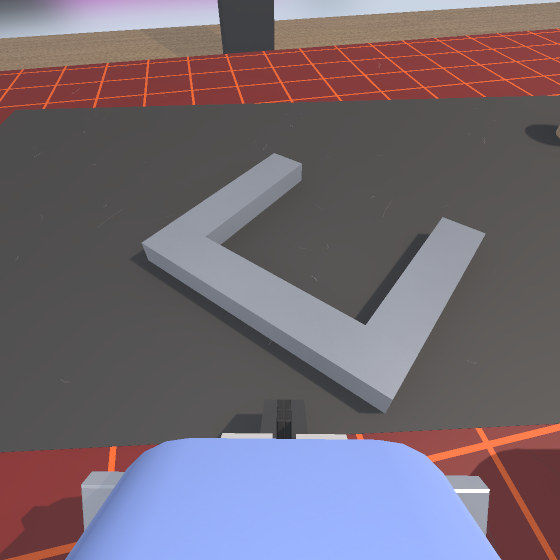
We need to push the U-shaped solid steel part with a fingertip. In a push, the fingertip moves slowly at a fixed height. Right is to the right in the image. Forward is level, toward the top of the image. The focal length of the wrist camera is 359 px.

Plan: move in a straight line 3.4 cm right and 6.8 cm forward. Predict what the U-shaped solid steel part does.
It slides, and turns counterclockwise by about 20° (seen from above).
